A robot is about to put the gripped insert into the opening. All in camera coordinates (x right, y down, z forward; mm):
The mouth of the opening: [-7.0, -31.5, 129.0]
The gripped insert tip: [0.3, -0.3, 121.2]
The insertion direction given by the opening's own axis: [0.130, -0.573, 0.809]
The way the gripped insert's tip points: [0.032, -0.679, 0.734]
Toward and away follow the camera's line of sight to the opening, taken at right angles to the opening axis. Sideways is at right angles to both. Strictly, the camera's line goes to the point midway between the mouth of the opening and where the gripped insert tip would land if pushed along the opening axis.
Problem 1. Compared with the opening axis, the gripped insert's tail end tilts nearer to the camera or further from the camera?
Further
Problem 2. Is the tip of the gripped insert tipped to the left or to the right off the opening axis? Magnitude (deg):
Left, 7°
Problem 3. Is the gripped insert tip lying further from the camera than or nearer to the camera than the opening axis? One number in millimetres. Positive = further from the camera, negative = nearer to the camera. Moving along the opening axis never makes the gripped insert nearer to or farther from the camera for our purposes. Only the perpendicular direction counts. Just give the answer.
17
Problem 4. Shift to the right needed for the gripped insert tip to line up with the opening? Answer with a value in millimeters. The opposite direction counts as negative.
-16
